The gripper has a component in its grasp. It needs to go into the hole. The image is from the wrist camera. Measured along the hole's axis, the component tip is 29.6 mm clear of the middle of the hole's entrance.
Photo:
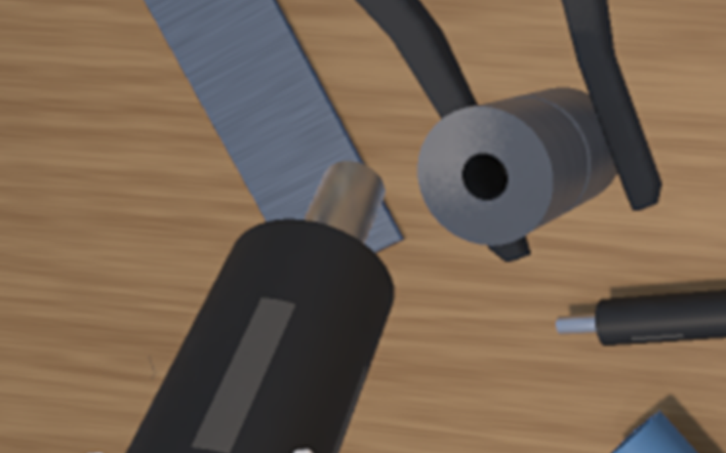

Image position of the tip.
[355, 183]

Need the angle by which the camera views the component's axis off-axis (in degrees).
43 degrees

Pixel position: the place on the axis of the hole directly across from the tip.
[345, 230]

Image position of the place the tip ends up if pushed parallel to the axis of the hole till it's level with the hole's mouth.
[493, 139]

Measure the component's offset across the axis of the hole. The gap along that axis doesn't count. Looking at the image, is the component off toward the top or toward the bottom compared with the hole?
It's off toward the top of the image.

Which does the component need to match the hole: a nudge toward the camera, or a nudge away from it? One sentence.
It needs a nudge away from the camera.

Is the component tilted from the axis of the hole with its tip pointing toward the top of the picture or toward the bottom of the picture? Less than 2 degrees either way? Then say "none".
Up

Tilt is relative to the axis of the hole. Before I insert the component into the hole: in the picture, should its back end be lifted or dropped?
Lifted
